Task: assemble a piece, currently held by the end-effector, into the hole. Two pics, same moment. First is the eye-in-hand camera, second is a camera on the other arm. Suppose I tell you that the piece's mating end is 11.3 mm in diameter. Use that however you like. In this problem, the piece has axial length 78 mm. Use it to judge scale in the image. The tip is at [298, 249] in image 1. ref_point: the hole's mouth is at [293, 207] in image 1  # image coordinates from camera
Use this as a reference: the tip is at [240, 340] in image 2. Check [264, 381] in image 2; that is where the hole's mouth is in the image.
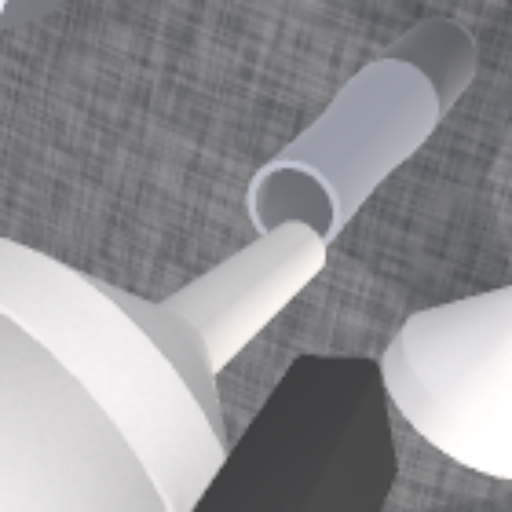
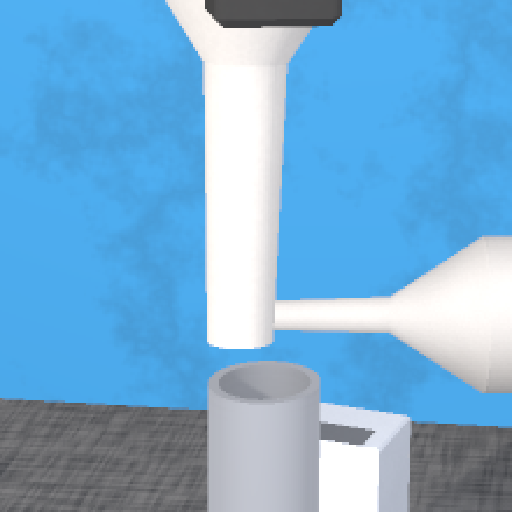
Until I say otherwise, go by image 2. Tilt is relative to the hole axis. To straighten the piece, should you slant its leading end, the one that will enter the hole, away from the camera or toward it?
away
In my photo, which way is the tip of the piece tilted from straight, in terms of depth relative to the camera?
Toward the camera
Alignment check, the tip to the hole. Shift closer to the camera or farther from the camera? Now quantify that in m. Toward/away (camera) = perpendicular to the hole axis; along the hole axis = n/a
0.0033 m farther
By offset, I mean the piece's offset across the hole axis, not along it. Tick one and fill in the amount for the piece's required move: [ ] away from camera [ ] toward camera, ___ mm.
Away from camera, 3.3 mm
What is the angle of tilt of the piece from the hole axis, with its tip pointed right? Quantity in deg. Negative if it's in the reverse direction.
-1
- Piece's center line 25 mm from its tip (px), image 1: [221, 310]
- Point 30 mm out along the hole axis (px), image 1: [222, 282]
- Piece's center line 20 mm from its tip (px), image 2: [243, 197]
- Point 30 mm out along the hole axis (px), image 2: [266, 176]
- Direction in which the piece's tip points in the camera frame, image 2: [-0.03, 1.00, 0.08]
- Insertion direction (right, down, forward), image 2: [-0.03, 0.98, 0.18]
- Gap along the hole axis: 0.0074 m
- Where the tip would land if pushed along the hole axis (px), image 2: [240, 391]
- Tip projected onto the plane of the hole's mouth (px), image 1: [313, 231]
